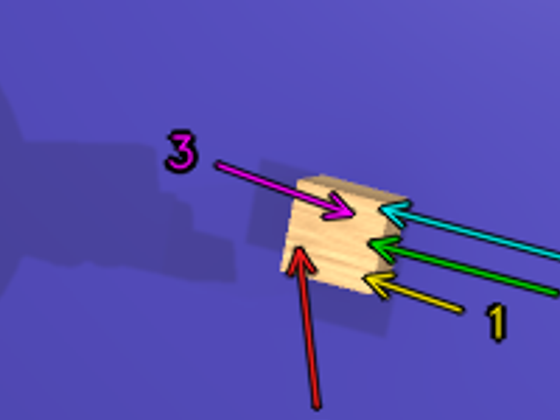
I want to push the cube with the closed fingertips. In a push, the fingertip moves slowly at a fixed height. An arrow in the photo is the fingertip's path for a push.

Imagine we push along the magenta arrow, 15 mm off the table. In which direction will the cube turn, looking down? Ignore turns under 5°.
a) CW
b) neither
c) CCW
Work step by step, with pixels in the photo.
The push goes from (218, 165) to (350, 213).
In the photo, it goes mostly right.
The center of mass is at (346, 232). Projected to the push's height, it's at (341, 234).
The push's line passes above the center of mass.
Pushing right, above the center of mass, turns it clockwise.
Answer: a
